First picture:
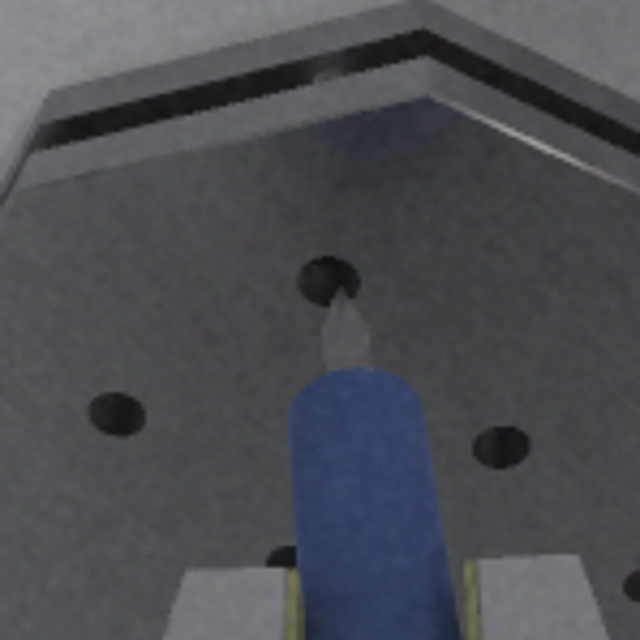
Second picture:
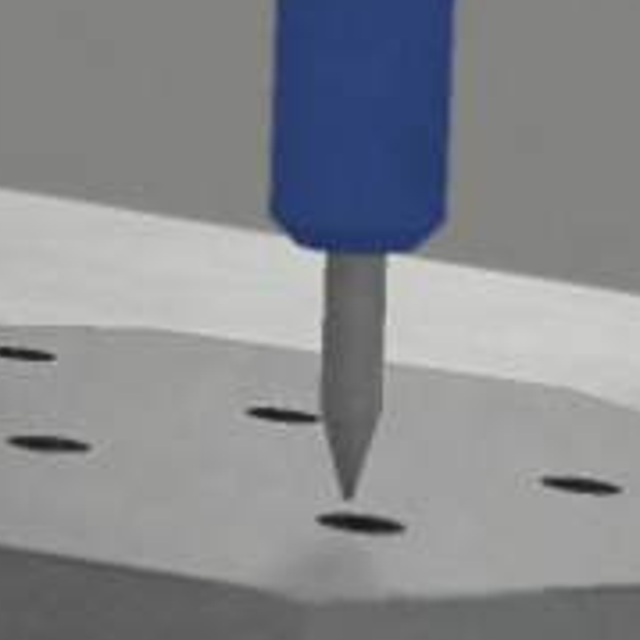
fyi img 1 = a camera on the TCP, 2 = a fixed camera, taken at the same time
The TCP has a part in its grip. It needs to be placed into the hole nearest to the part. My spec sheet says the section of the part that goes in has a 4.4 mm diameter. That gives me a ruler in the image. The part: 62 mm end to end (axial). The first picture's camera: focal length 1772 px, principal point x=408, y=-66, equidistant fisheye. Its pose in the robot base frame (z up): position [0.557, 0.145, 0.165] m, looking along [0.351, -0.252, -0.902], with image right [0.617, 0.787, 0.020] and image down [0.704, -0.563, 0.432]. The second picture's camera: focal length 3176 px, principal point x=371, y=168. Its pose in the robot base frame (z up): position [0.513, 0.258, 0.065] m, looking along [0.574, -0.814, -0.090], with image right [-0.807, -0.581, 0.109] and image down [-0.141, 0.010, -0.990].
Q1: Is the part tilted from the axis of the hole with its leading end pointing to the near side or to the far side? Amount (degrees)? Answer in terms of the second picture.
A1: far side, 2 deg
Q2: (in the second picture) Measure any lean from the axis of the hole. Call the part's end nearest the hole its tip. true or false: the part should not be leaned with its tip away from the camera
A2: true
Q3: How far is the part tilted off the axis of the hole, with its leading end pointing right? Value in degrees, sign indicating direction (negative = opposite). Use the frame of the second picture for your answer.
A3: 4
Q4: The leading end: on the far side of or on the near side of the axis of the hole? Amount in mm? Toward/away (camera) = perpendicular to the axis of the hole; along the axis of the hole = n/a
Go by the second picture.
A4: near side, 0.5 mm
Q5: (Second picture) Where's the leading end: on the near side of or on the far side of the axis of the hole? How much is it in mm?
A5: near side, 0.5 mm
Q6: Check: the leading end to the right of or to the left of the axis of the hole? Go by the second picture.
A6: left
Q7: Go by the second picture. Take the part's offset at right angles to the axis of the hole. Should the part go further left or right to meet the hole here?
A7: right
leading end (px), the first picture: x=340, y=291
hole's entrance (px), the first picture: x=328, y=282
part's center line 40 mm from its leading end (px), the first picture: x=373, y=570
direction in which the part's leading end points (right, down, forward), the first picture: [-0.10, -0.42, 0.90]
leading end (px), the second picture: x=347, y=500
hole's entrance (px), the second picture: x=361, y=523
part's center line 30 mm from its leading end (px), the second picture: x=362, y=80
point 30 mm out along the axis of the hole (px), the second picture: x=407, y=106
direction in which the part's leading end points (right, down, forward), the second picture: [-0.04, 0.99, 0.12]
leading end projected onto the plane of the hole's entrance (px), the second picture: x=344, y=523
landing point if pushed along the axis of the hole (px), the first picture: x=340, y=281
